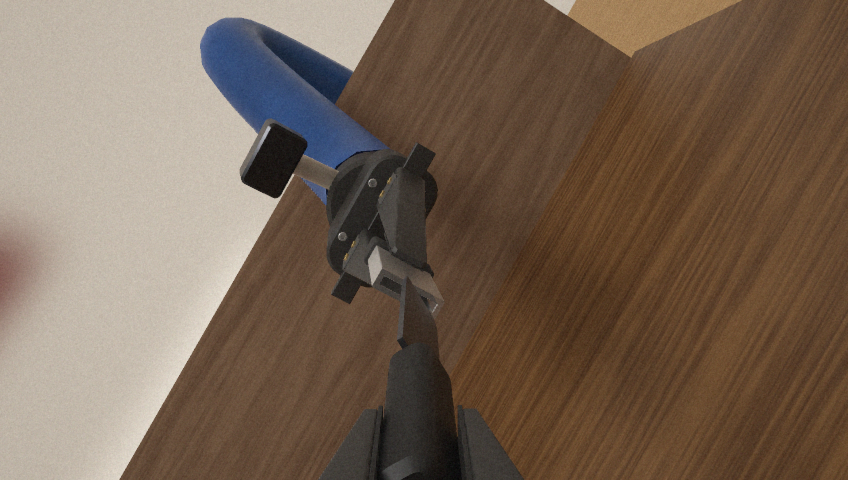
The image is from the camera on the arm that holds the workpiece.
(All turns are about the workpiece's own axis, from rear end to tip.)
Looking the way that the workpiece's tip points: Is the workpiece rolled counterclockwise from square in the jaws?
yes
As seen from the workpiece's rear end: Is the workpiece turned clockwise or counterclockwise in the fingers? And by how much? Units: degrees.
30° counterclockwise
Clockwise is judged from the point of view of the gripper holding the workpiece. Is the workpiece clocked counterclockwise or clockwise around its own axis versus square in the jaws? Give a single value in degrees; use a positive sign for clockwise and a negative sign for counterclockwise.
-30
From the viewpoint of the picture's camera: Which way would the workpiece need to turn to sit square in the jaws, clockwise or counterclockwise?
clockwise
